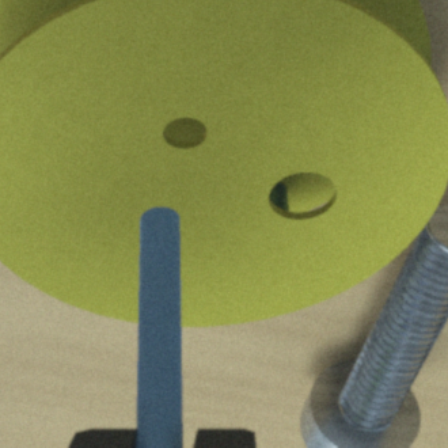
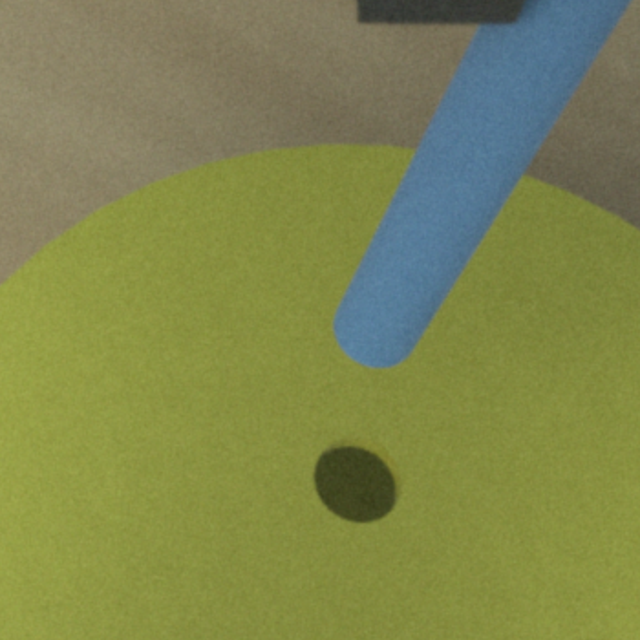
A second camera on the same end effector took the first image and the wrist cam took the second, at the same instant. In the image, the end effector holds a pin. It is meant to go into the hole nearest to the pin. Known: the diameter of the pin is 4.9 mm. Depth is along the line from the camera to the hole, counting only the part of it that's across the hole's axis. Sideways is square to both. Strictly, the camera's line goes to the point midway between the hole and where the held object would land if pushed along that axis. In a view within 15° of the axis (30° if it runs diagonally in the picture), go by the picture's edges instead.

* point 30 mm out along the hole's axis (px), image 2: (494, 275)
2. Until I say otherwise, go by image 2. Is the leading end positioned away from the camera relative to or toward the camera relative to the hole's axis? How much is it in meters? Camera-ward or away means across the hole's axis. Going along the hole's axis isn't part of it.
away, 0.0005 m
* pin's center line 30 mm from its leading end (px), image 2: (551, 14)
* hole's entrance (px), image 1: (185, 133)
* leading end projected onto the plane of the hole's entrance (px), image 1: (160, 122)
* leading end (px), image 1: (160, 220)
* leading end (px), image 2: (375, 328)
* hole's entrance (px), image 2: (358, 480)
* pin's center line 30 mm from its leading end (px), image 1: (159, 426)
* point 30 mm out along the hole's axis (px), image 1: (188, 304)
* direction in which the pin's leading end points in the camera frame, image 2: [-0.16, 0.42, 0.89]
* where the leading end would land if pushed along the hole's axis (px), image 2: (311, 442)
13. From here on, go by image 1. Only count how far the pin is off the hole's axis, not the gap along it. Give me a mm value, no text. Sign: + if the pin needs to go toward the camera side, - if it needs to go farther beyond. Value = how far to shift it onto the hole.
-2.1
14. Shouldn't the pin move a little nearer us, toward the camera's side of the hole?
No
